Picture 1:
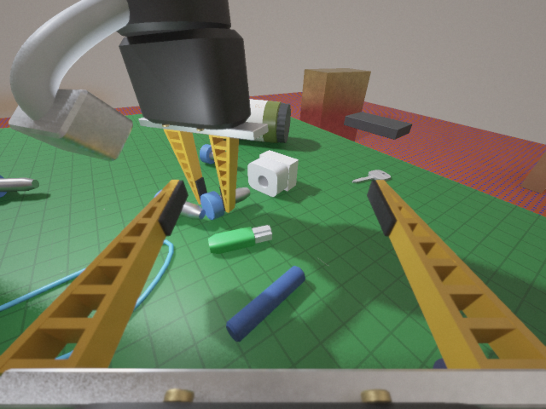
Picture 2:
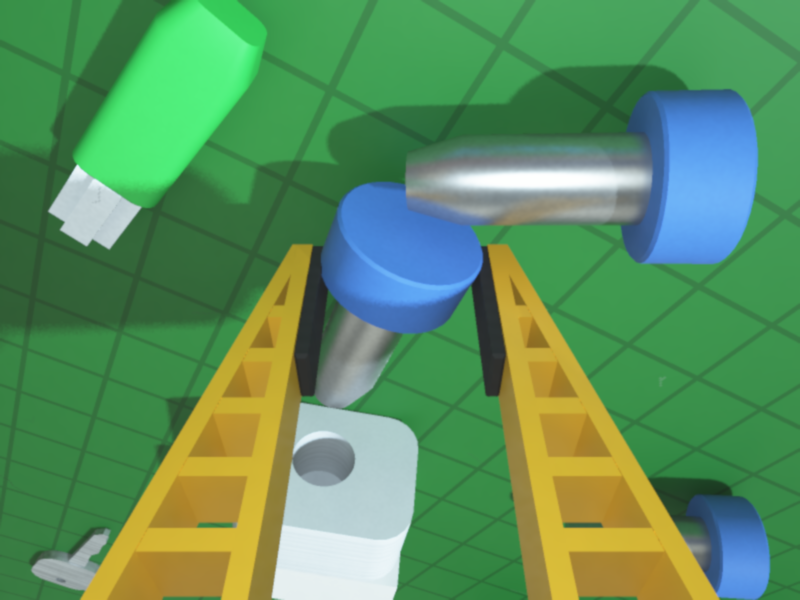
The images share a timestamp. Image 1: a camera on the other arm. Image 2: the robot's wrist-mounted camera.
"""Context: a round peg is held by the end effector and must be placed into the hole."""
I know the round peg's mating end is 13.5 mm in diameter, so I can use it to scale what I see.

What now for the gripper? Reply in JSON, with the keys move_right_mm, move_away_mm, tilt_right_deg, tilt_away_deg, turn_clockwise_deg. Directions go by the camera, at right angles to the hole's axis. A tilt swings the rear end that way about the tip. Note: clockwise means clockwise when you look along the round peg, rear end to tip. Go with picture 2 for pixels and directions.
{"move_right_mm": -0.1, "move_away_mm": -0.9, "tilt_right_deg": -11, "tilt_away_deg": 2, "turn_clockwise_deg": 0}
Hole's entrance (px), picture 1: [263, 181]
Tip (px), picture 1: [247, 191]
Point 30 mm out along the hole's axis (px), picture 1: [244, 193]
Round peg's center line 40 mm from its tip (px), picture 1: [212, 205]
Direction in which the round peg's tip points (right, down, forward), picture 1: [0.74, -0.35, 0.58]
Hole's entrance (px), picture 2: [324, 457]
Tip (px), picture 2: [333, 390]
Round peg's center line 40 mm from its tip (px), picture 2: [401, 254]
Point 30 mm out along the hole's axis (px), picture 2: [335, 376]
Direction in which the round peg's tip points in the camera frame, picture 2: [-0.35, 0.66, 0.67]
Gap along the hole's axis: 24.4 mm
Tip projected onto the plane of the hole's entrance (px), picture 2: [324, 454]
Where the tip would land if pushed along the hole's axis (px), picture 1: [263, 182]
